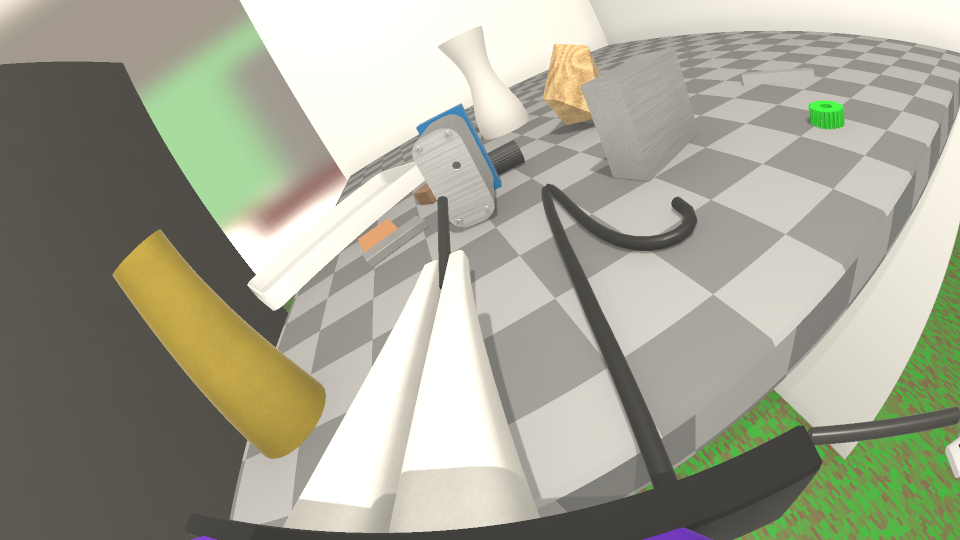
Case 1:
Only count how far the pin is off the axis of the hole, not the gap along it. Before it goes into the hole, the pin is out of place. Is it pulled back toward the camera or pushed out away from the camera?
Pulled back

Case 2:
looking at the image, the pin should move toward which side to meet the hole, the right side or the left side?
the right side

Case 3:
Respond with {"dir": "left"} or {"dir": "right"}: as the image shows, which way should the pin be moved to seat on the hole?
{"dir": "right"}

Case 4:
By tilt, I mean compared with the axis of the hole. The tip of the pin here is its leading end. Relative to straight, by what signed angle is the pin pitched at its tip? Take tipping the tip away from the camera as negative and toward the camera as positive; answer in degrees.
+12°

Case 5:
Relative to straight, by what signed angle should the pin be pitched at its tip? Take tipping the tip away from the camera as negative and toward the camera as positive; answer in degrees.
-12°

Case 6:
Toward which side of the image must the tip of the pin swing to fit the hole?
Right
